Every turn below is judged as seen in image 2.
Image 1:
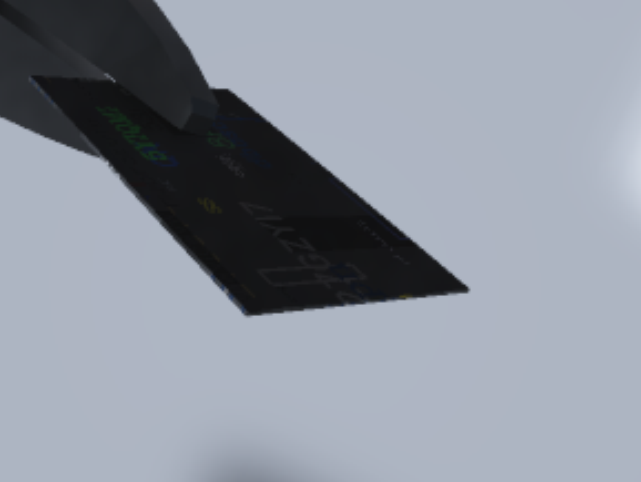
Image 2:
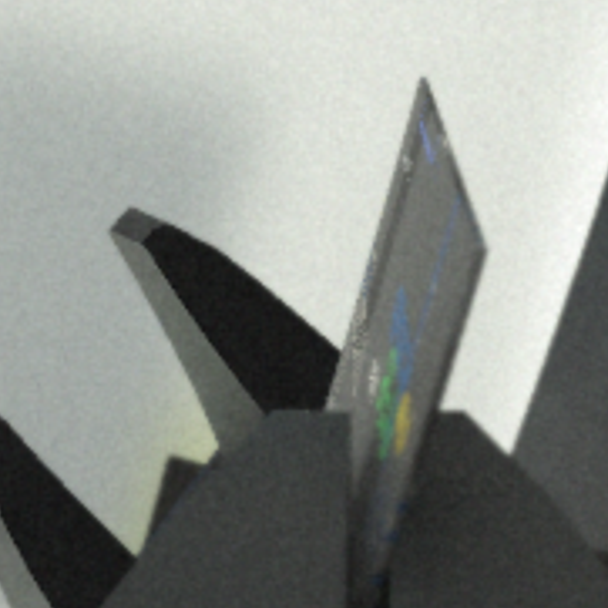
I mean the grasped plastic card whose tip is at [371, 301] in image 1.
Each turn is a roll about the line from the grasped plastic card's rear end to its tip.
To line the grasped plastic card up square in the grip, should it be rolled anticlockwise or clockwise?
Anticlockwise
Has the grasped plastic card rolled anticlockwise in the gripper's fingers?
No
